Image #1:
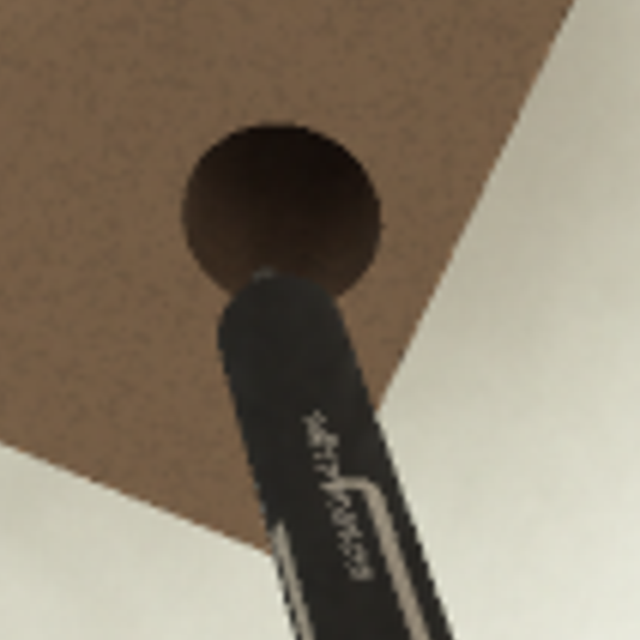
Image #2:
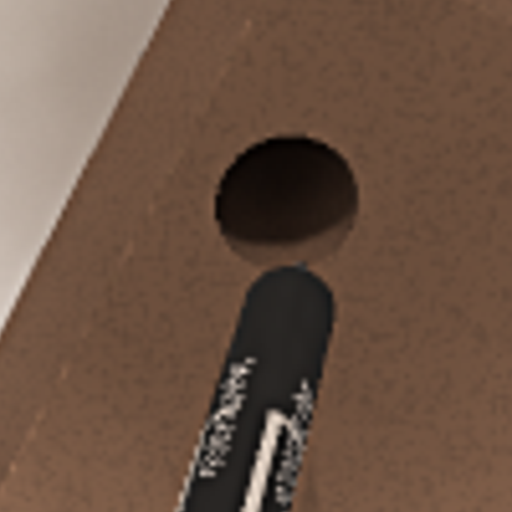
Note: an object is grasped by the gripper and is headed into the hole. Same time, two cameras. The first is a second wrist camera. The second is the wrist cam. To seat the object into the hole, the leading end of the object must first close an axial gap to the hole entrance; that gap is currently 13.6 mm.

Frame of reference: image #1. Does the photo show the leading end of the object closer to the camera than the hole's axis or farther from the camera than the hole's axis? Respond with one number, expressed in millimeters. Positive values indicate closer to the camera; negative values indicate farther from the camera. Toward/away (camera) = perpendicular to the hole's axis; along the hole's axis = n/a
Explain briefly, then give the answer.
Image #1: leading end at [261, 270], hole at [281, 218]
Image #2: leading end at [301, 266], hole at [287, 204]
Let g be the gap along the axis, d the offset away from image #1's camera, and s the offset to the right in image #1
s ≈ -0.5 mm
In image #1 it looks 3.9 mm out along the axis: 0.38 g + 0.92 d = 3.9
In image #2 it looks 6.3 mm out along the axis: 0.37 g - 0.76 d - 0.54 s = 6.3
Solving: g = 13.5 mm, d = -1.3 mm
=> 1.3
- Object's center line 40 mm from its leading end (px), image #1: [337, 519]
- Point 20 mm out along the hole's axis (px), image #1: [255, 324]
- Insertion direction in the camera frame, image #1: [-0.01, -0.50, 0.86]
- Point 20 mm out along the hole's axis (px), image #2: [309, 277]
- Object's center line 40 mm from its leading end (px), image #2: [254, 434]
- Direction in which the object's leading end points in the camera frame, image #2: [0.19, -0.46, 0.87]
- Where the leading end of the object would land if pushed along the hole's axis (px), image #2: [287, 217]
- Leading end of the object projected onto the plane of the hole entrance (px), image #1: [279, 200]
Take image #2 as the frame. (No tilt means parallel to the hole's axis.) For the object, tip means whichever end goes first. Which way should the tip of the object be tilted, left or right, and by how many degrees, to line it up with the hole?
Left, 11 degrees
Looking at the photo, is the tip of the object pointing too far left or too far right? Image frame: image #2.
It's pointing too far right.
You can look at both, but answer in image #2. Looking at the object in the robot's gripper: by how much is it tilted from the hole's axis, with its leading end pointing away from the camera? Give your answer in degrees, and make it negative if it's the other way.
4
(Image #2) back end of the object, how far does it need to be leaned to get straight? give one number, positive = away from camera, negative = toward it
+4°
